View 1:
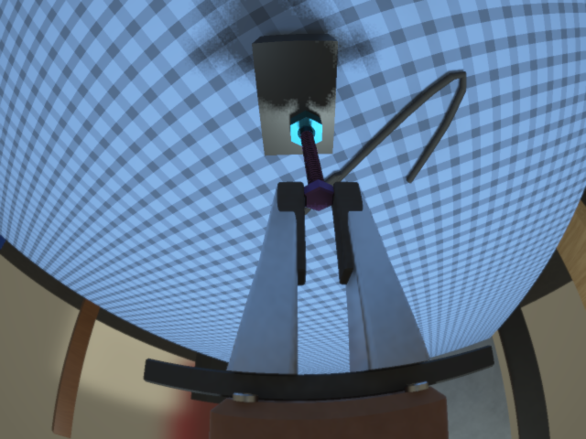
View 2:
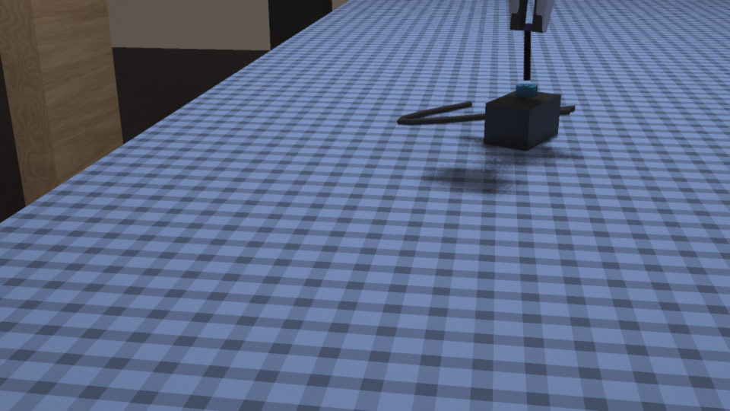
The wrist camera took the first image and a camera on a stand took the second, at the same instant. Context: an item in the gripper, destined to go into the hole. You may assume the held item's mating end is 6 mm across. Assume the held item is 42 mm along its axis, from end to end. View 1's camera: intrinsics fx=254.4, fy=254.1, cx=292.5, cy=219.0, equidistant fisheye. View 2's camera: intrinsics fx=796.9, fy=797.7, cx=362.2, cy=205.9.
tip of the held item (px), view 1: (306, 136)
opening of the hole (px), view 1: (306, 133)
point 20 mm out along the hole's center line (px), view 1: (308, 156)
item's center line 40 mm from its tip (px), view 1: (318, 195)
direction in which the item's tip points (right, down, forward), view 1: [-0.05, -0.73, 0.68]
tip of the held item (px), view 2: (526, 80)
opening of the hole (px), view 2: (526, 85)
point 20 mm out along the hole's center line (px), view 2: (528, 59)
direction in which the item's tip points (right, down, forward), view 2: [0.05, 0.94, 0.32]
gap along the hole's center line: 4.3 mm
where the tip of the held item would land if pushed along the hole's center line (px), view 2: (526, 85)
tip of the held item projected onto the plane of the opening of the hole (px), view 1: (306, 131)
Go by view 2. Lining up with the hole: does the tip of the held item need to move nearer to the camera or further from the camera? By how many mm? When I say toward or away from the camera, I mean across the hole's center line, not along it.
further, 0.6 mm
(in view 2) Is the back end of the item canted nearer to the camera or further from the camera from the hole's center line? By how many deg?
further, 1°
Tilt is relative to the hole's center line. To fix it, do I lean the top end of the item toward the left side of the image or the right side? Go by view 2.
Right side
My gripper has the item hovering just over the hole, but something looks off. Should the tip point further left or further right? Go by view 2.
Further left.
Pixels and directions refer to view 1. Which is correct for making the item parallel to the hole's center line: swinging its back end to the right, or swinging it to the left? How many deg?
left, 3°
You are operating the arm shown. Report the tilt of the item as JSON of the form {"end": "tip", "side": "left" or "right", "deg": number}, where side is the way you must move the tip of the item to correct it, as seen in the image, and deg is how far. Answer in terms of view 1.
{"end": "tip", "side": "right", "deg": 3}
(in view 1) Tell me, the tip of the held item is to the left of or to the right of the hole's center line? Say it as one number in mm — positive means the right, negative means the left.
0.1
